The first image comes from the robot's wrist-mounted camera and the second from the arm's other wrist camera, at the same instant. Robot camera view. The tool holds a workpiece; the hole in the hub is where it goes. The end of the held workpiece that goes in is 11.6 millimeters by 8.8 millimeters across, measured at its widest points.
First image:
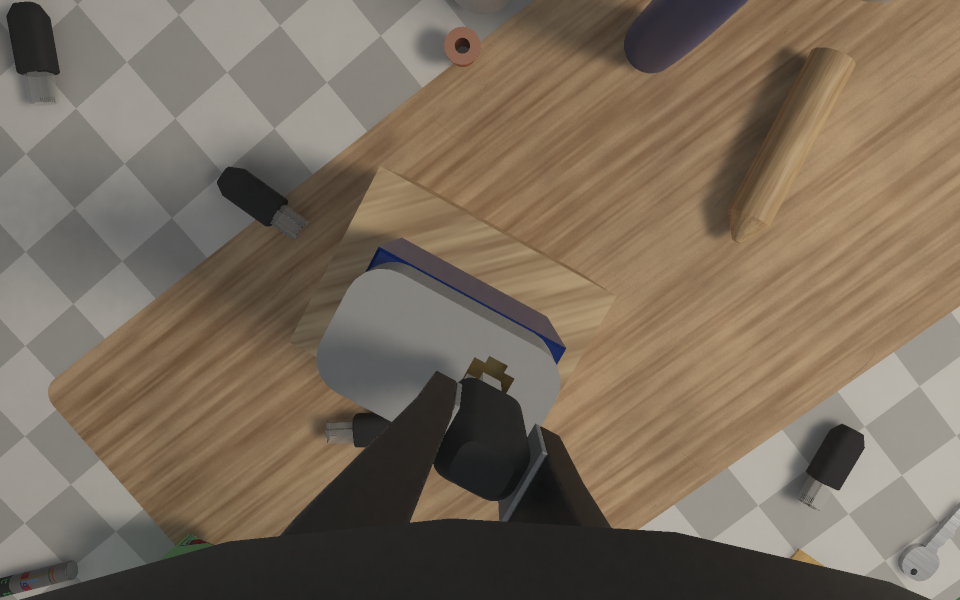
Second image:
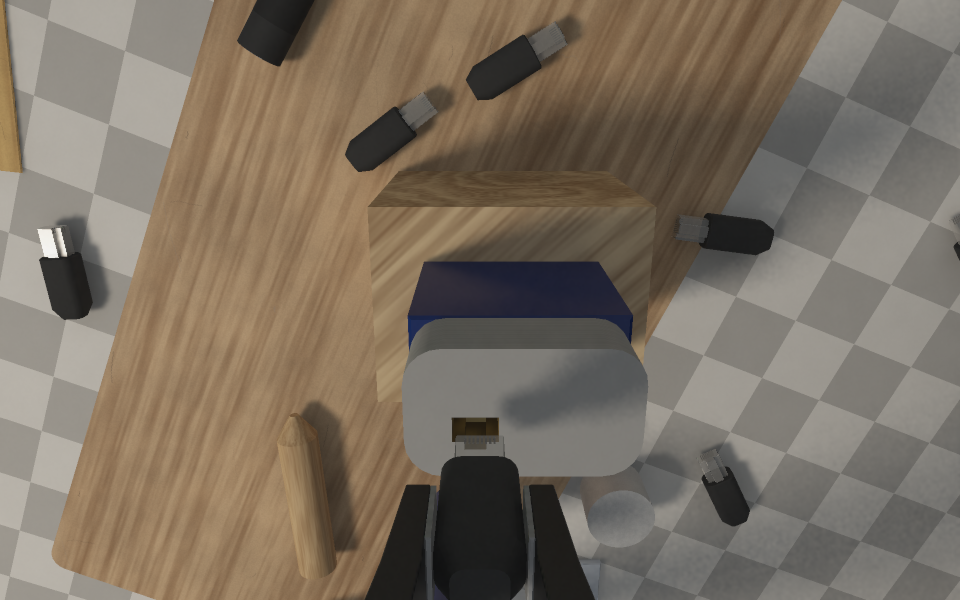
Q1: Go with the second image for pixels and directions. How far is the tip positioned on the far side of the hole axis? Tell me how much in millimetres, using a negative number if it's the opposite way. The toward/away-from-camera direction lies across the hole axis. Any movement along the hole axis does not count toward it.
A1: -1.8
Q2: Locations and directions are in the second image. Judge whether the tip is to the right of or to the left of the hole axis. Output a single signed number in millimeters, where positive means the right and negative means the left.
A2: 1.1
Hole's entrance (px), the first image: x=488, y=379
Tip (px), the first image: x=481, y=395
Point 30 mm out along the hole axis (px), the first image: x=489, y=413
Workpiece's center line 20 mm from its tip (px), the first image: x=481, y=420
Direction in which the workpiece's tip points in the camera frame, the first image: [0.00, -0.14, 0.99]
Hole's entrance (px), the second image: x=475, y=429
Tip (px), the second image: x=479, y=447
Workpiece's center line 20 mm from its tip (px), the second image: x=479, y=495
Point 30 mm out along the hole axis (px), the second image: x=474, y=498
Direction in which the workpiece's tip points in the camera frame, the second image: [0.00, -0.32, 0.95]
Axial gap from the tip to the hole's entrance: 11.6 mm
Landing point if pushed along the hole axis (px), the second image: x=479, y=423
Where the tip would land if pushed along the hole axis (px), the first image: x=481, y=383
